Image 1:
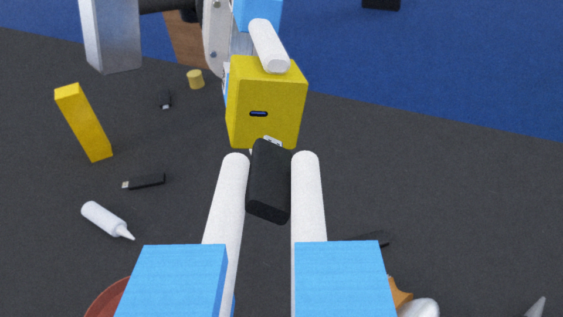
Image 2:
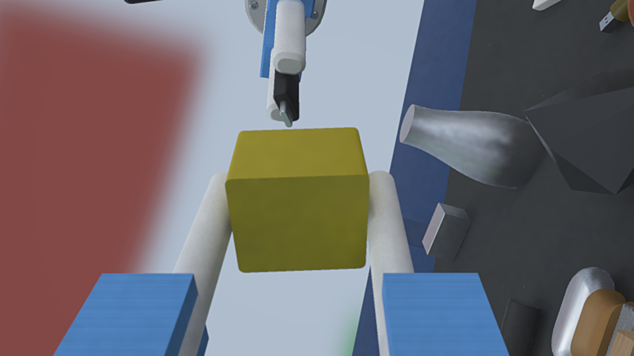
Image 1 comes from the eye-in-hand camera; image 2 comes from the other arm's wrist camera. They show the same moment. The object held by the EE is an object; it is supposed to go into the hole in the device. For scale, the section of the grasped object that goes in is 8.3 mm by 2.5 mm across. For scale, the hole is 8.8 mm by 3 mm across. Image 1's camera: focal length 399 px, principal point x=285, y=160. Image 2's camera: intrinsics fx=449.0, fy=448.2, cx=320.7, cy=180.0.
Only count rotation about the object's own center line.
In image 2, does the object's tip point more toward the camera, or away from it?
Toward
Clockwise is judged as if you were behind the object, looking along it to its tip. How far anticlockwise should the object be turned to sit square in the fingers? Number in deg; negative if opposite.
29.5
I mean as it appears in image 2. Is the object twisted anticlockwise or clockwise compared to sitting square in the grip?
Anticlockwise
